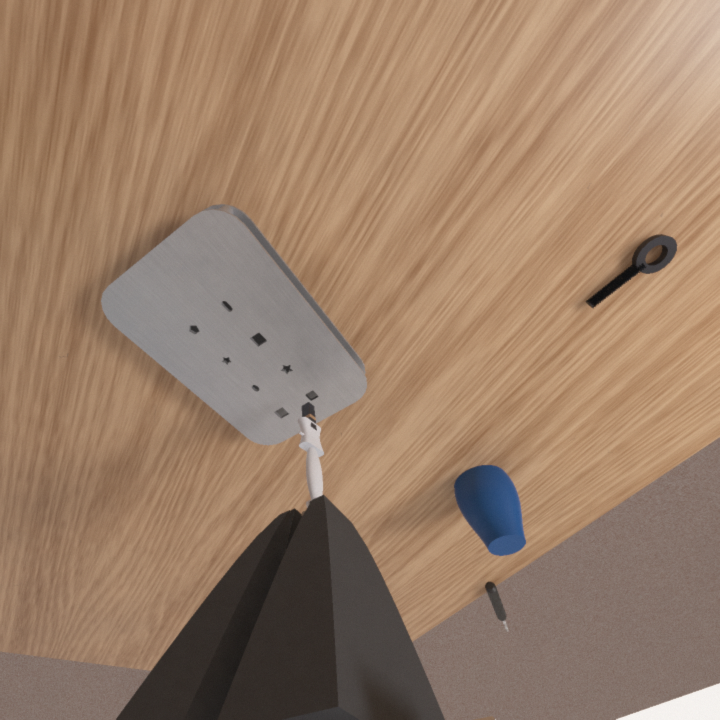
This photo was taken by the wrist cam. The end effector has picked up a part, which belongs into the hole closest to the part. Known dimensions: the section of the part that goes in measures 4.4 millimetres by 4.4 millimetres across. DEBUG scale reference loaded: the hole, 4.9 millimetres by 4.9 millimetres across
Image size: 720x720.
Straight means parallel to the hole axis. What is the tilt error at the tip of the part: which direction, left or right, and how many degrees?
Left, 8°

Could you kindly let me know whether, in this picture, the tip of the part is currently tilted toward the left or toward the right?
The tip is tilted toward the left.

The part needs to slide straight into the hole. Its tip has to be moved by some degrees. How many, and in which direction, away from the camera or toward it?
9 degrees, away from the camera.

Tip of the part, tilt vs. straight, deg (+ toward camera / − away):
9°

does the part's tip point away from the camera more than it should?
no

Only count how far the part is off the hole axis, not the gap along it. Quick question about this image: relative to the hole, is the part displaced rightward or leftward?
It's displaced leftward.

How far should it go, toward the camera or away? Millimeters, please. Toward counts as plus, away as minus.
-2.9 mm
